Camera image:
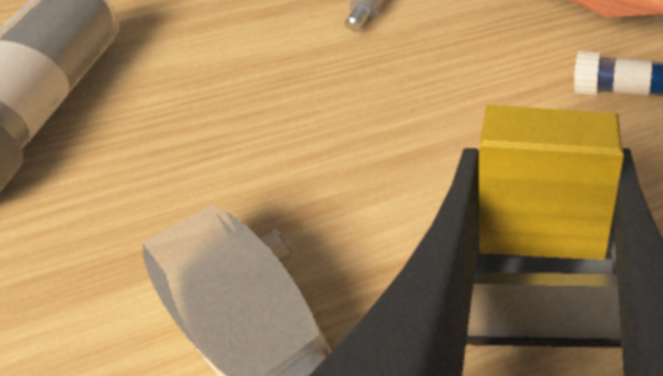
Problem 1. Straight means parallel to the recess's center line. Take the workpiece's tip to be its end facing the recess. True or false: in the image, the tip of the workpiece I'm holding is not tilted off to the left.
False
